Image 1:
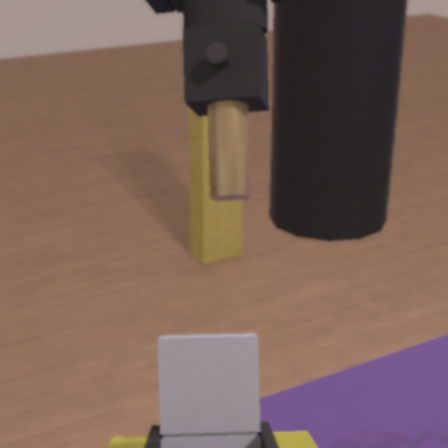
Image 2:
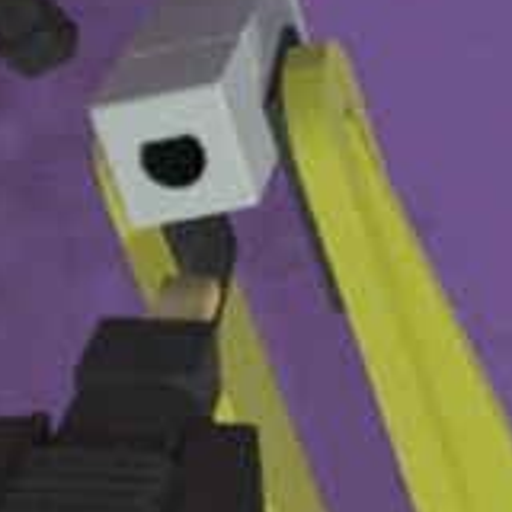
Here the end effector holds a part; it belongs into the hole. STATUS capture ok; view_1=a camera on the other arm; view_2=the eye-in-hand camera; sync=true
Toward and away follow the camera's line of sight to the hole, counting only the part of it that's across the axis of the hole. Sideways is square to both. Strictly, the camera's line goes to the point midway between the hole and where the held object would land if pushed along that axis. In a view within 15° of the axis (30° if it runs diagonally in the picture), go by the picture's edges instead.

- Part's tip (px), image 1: (230, 198)
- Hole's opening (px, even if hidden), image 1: (207, 336)
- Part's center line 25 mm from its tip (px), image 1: (225, 18)
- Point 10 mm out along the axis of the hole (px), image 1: (205, 267)
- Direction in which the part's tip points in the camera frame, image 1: [0.03, 1.00, 0.02]
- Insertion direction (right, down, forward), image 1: [0.03, 1.00, 0.02]
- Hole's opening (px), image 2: (172, 158)
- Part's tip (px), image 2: (189, 290)
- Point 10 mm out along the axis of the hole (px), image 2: (152, 198)
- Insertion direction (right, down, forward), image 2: [0.04, -0.44, 0.90]
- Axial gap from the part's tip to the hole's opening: 18.9 mm
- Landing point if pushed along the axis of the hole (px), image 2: (225, 207)
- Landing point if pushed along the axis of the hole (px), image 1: (233, 333)
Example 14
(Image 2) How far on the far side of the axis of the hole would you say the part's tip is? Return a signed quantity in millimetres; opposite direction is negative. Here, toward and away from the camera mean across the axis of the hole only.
2.6
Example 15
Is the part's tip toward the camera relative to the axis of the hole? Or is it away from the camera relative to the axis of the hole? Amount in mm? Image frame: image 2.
Away, 2.6 mm
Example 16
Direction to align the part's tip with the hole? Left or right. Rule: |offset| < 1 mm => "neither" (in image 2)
Left
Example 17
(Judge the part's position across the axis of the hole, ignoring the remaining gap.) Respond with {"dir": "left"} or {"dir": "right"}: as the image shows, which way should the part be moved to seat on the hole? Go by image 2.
{"dir": "left"}
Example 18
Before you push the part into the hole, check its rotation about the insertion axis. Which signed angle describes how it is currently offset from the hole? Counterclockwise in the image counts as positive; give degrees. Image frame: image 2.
-13.7°
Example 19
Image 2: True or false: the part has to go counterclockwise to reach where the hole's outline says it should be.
True.
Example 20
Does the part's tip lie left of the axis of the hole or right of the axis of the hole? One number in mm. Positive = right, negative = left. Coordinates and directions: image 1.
3.7
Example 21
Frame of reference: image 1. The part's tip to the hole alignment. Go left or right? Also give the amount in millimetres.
Left, 3.7 mm
